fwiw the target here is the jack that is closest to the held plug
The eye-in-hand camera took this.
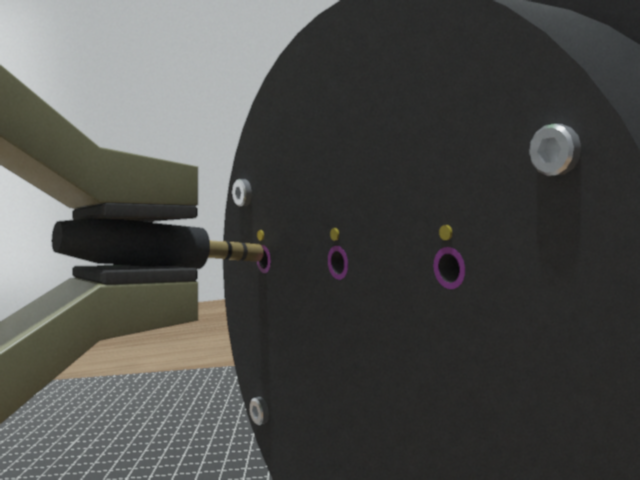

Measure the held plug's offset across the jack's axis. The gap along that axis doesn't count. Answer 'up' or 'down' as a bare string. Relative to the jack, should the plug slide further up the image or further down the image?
down
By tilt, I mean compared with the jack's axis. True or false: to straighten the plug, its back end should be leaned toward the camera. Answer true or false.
false
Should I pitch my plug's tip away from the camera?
No.
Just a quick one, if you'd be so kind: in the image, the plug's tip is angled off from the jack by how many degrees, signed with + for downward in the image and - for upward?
+9°
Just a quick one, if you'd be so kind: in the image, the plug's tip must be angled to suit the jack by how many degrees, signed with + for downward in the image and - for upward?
-9°
